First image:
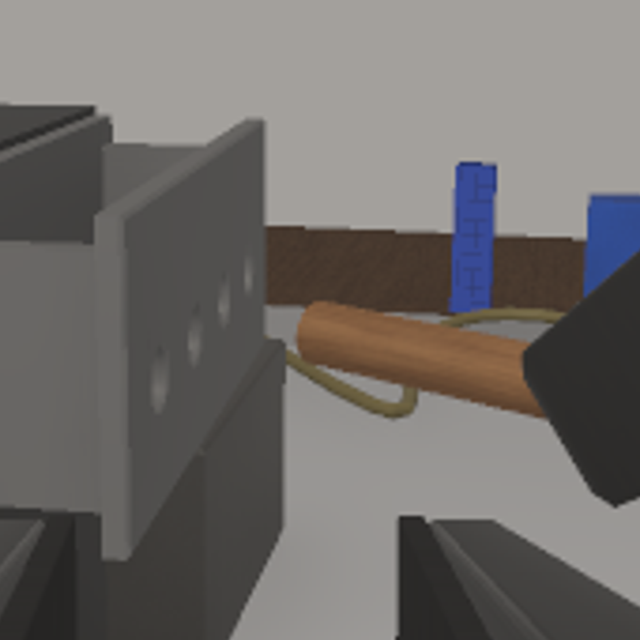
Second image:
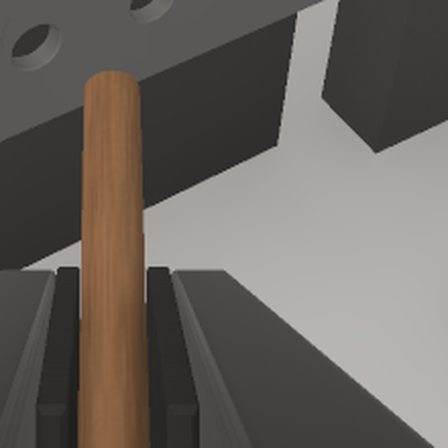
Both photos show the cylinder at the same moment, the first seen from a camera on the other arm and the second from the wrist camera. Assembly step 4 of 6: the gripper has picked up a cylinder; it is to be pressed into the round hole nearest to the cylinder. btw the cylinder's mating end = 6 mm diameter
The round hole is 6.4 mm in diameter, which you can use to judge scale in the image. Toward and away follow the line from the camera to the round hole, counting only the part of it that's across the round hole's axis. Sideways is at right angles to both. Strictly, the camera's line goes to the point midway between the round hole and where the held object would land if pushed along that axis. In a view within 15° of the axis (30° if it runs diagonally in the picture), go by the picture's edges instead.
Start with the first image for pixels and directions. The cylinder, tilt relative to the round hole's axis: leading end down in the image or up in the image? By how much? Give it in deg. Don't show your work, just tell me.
8.3° up
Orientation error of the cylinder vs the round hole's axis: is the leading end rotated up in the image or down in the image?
up
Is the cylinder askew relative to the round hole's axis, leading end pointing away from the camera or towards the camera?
away
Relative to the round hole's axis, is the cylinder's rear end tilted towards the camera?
yes
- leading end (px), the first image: (316, 332)
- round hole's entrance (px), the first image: (160, 377)
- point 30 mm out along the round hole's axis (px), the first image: (479, 394)
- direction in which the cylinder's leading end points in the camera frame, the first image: [-0.74, -0.16, 0.65]
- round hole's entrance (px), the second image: (36, 47)
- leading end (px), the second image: (111, 90)
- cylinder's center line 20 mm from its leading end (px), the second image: (112, 239)
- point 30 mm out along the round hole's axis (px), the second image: (180, 218)
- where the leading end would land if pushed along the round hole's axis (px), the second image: (44, 13)
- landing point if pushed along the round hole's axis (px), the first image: (162, 325)
